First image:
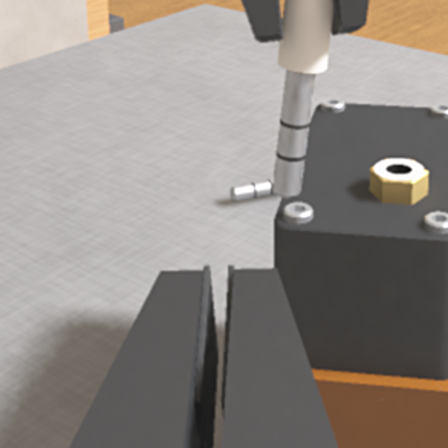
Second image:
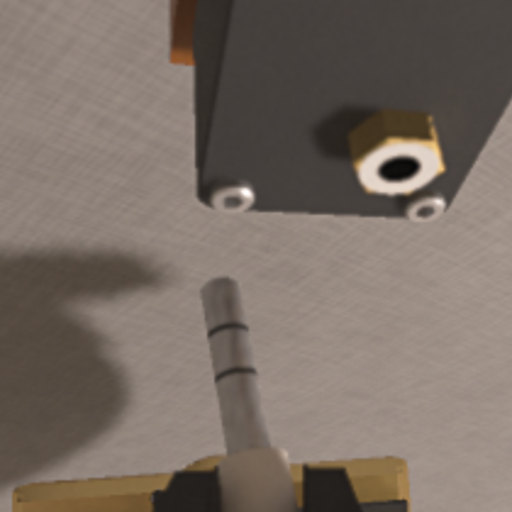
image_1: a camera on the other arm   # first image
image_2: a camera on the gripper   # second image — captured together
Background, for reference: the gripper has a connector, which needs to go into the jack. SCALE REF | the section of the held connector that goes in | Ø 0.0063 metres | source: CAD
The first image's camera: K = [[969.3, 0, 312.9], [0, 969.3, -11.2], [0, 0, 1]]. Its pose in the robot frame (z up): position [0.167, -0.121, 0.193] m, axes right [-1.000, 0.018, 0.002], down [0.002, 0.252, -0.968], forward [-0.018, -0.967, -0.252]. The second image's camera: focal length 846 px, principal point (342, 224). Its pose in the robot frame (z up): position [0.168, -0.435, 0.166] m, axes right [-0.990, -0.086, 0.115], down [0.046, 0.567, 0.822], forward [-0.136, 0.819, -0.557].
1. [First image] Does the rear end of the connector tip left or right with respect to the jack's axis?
right
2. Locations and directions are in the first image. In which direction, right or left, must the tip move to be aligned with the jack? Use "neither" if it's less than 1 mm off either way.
right
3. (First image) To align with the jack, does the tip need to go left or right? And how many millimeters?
26.0 mm right
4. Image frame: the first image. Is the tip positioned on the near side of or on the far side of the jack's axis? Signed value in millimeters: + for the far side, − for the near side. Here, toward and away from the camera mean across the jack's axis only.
-23.7
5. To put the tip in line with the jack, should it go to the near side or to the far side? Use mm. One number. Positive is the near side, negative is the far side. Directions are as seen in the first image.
-23.7
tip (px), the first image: (285, 193)
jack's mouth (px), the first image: (399, 169)
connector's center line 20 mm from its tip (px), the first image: (296, 108)
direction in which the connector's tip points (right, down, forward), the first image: [-0.12, 0.96, 0.25]
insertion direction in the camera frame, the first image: [0.00, 0.97, 0.25]
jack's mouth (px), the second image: (399, 169)
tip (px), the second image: (219, 283)
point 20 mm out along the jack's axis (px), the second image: (421, 285)
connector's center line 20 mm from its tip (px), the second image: (239, 397)
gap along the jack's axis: 4.9 mm
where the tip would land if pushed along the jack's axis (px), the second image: (218, 258)
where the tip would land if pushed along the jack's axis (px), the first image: (285, 213)
